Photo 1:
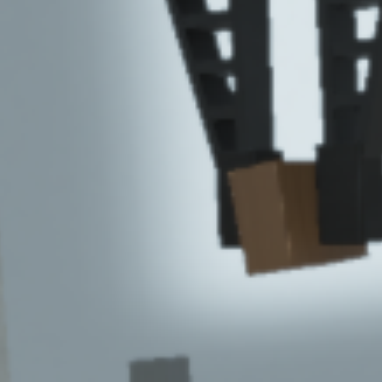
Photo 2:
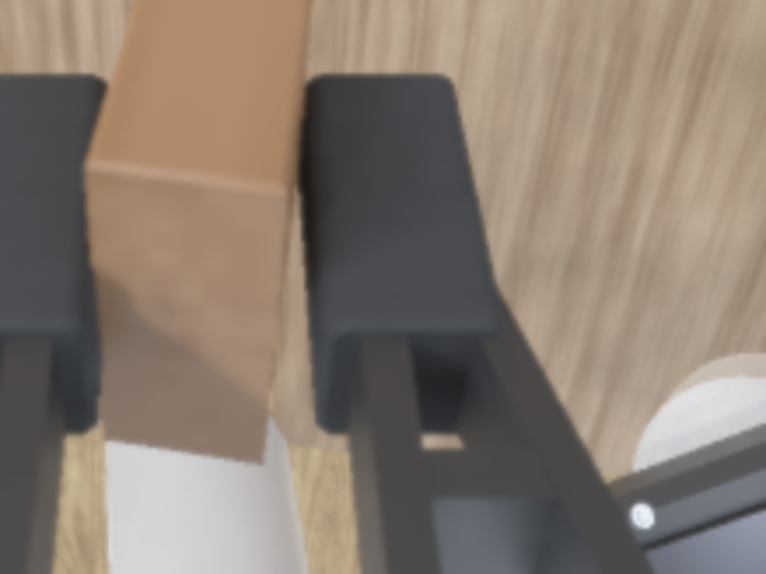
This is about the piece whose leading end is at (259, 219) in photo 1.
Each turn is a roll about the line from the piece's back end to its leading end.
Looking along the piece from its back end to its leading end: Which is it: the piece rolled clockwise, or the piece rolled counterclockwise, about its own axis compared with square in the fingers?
clockwise
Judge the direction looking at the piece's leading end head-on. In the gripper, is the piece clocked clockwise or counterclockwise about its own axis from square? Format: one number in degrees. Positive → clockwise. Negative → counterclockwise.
-9
